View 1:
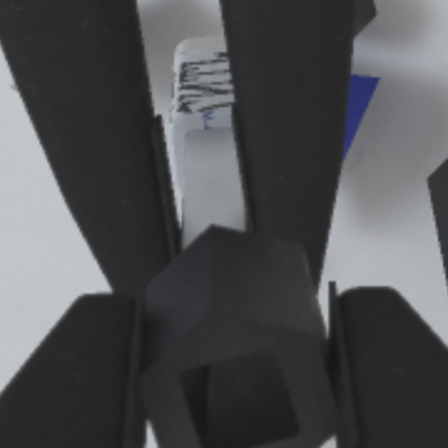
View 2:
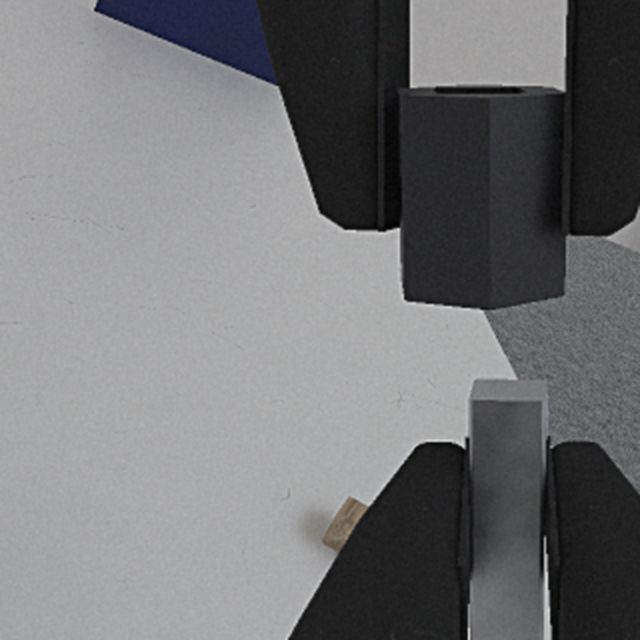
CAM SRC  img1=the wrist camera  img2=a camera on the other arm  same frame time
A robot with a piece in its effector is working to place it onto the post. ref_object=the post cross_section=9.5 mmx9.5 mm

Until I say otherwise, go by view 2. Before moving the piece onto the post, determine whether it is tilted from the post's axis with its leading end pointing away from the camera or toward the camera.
Away
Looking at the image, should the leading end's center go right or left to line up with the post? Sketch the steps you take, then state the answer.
Leading end at [480, 288], post at [509, 389]
Gap along the axis ≈ 14.9 mm
Pushed straight on, it lands at [480, 410]
Its miss has a component of 28.5 px left
Scale that way ≈ 8.13 px/mm
Offset = 28.5 / 8.13 = 3.5 mm
So: Right
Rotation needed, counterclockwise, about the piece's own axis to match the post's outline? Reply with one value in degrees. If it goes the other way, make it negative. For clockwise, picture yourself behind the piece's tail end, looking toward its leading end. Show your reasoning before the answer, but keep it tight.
Across its leading end, its midline runs from [402, 290] to [557, 286]
Matched to the post, that would run from [403, 287] to [558, 289]
So it's rolled about 10° counterclockwise
So: -10
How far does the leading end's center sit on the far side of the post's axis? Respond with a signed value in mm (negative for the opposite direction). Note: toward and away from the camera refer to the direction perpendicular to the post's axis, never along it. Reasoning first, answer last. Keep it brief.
View 2: leading end at [480, 288], post at [509, 389]
View 1: leading end at [236, 305], post at [218, 317]
Let g be the gap along the axis, d the offset away from view 2's camera, and s the offset to the right in view 2
s ≈ -3.5 mm
In view 2 it looks 11.8 mm out along the axis: 0.96 g + 0.28 d = 11.8
In view 1 it looks -1.3 mm out along the axis: 0.47 g + 0.87 d + 0.14 s = -1.3
Solving: g = 14.9 mm, d = -9.0 mm
So: -9.0
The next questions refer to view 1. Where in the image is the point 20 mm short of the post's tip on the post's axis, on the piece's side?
[218, 402]
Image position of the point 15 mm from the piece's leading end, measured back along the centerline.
[238, 367]
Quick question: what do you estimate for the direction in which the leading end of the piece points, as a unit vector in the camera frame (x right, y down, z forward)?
[0.01, -0.28, 0.96]
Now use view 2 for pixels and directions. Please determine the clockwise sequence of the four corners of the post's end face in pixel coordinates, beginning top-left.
[474, 378], [547, 380], [545, 401], [468, 399]
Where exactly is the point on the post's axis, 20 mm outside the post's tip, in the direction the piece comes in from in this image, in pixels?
[509, 233]
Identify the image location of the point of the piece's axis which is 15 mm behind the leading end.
[479, 159]
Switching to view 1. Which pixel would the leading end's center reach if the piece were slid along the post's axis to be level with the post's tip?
[234, 249]
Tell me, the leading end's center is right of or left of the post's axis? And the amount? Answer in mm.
2.2 mm right
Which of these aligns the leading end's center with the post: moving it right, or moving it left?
Left
